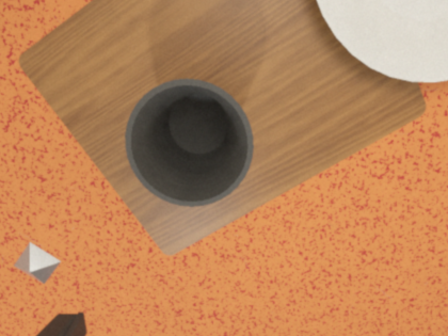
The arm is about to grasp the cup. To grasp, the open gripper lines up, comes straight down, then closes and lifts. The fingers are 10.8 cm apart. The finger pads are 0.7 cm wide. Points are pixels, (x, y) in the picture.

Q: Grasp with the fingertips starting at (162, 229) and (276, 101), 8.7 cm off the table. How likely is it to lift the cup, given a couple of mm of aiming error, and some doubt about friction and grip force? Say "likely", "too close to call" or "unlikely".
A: too close to call
